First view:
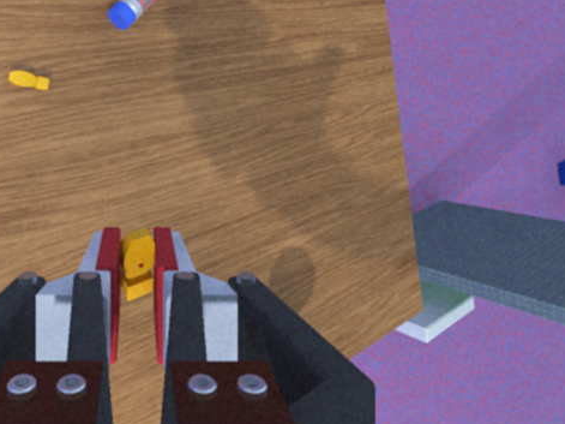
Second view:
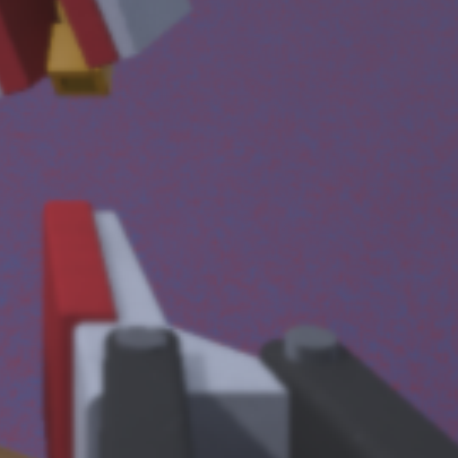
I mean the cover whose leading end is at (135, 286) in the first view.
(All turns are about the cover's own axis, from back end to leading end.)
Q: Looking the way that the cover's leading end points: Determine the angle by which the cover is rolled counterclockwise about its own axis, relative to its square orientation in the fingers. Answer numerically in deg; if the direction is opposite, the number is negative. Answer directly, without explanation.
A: 23

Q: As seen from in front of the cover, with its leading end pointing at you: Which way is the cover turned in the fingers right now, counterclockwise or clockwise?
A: Clockwise

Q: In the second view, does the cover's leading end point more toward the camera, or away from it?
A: Toward
